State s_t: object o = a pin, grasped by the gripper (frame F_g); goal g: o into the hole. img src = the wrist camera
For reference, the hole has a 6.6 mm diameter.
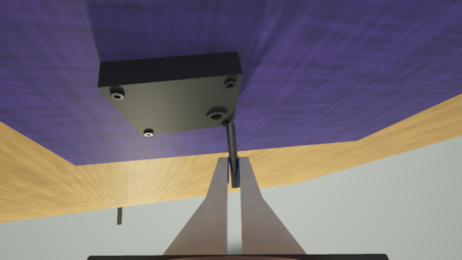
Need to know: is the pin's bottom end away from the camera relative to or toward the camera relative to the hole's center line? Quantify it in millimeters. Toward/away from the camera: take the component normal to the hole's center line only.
11 mm away
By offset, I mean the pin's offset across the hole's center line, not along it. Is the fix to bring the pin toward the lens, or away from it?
Toward the lens, 11 mm.
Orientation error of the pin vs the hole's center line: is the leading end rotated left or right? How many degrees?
5 degrees right
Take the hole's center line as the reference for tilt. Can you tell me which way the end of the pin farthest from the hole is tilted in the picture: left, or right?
Left
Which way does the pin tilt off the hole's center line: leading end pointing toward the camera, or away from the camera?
Toward
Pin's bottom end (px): [230, 123]
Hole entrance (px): [216, 117]
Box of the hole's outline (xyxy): [211, 114, 221, 119]
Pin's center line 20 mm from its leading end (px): [233, 154]
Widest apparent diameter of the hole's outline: 11 px
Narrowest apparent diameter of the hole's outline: 5 px
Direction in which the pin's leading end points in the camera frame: [-0.09, -0.99, 0.14]
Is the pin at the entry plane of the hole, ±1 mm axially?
Yes
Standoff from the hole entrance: 1 mm
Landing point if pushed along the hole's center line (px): [230, 122]
